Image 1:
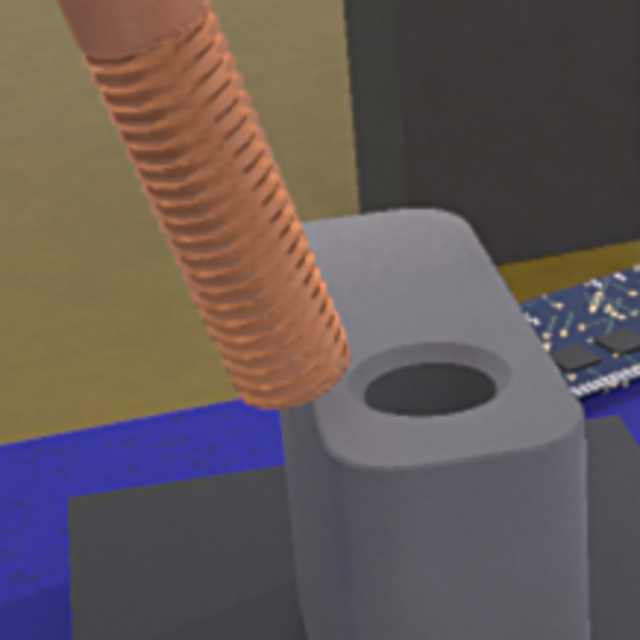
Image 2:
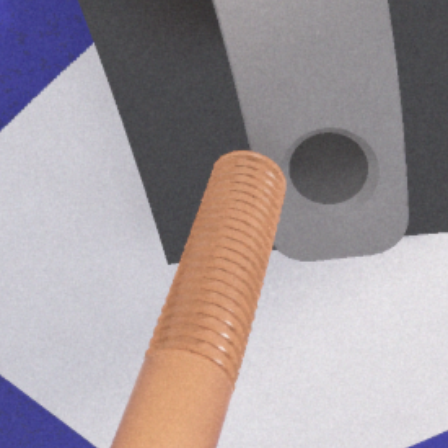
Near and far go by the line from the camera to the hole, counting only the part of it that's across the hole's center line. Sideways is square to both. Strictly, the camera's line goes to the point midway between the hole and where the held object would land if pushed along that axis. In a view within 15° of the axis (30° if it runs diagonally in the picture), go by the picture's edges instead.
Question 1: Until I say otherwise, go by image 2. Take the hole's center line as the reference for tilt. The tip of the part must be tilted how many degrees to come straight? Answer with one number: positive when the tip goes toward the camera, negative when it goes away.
-9°
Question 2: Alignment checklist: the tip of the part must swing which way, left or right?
left
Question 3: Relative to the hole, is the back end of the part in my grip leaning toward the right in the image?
No
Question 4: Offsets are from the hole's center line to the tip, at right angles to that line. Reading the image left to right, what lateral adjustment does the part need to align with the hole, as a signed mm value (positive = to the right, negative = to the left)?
+16.8 mm
